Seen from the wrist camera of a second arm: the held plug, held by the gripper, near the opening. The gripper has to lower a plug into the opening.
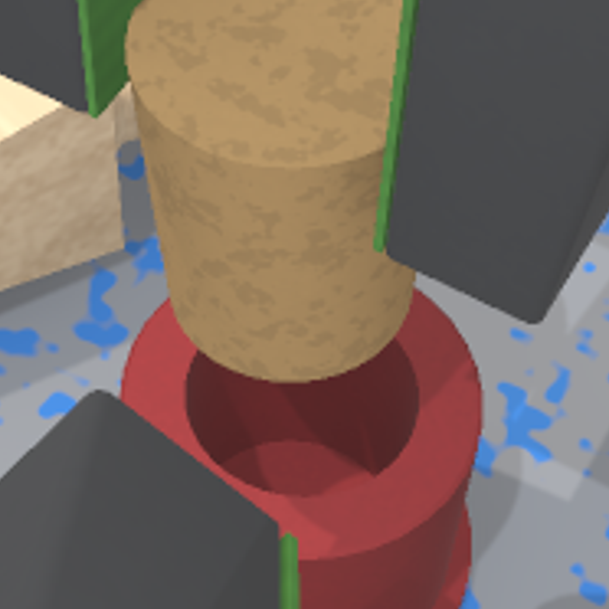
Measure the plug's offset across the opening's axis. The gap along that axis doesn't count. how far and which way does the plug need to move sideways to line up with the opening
1 mm right

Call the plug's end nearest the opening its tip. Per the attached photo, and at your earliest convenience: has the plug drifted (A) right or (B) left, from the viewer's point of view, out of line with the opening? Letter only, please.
B

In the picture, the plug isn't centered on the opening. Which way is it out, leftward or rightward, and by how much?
Leftward, 1 mm

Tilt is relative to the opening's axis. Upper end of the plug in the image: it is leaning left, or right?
left

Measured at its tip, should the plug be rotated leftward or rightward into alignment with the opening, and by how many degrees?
Leftward, 1.9°

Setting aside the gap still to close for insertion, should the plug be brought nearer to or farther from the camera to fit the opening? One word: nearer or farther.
farther
